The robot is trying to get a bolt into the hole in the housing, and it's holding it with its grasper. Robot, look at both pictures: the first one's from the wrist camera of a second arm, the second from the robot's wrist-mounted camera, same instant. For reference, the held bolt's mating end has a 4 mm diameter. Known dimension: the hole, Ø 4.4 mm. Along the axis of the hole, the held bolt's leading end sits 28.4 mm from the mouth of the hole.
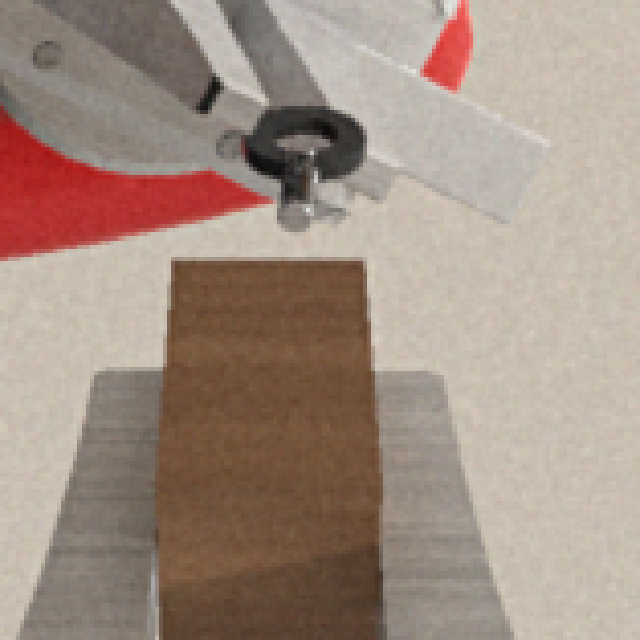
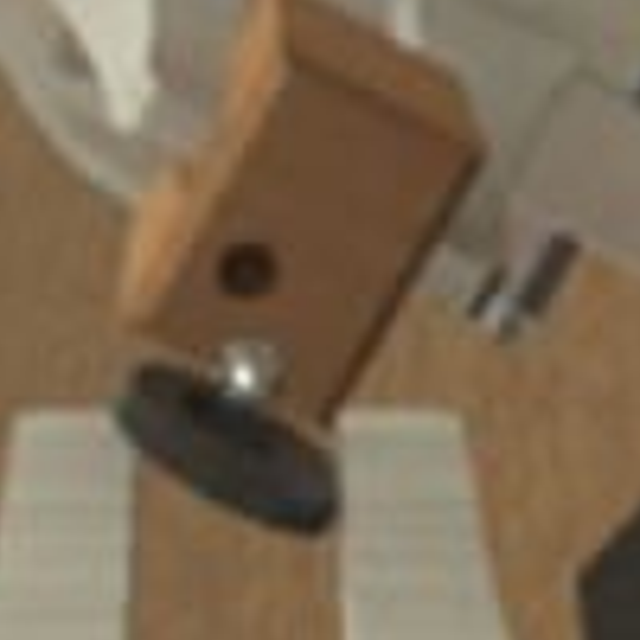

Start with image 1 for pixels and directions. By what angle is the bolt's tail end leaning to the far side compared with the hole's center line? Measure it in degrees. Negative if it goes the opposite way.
1.1

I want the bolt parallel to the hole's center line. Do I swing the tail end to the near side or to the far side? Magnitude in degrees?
1.1° to the near side

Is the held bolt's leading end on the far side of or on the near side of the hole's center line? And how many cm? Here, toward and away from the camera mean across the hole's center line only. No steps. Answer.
0.09 cm to the near side

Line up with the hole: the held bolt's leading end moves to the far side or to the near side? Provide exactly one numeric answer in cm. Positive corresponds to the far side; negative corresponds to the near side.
0.09

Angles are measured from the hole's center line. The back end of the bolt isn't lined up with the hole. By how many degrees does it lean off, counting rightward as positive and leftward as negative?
+4.2°

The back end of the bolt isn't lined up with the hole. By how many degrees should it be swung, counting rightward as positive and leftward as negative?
-4.2°

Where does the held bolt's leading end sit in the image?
(295, 218)

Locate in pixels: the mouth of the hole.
(292, 389)

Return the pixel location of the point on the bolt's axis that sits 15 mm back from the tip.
(303, 150)

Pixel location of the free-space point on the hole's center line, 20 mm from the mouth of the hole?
(290, 270)

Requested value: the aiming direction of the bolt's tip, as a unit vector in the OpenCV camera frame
[-0.06, 0.45, -0.89]

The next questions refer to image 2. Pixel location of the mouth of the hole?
(249, 273)

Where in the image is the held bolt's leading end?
(250, 370)

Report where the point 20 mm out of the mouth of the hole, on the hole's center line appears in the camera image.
(251, 349)

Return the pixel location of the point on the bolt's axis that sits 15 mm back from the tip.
(232, 437)

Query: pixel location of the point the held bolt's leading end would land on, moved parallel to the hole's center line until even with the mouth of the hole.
(248, 258)

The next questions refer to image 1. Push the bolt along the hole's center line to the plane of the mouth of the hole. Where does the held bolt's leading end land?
(299, 381)

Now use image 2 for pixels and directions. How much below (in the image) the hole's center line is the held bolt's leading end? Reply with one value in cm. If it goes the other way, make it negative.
-0.11
